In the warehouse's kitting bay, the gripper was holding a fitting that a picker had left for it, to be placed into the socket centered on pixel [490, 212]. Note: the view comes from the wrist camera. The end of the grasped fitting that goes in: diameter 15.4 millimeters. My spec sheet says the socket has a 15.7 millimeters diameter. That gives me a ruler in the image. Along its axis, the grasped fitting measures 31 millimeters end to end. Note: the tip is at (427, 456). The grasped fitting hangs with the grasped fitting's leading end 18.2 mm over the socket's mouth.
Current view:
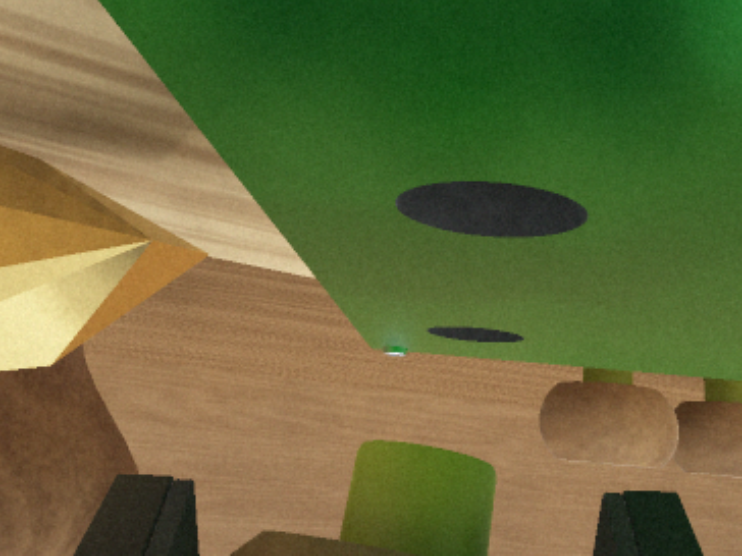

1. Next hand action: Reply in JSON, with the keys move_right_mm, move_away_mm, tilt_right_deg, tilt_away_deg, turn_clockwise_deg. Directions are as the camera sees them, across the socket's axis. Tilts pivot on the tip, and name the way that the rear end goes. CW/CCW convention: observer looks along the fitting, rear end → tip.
{"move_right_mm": 4.1, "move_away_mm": -34.0, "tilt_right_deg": 4, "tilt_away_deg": 8, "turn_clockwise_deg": 0}
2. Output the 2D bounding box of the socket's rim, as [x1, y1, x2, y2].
[395, 181, 588, 237]
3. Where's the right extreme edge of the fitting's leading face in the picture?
(493, 468)
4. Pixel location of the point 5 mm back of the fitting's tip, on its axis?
(419, 507)
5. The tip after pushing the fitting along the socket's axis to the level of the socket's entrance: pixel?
(442, 288)
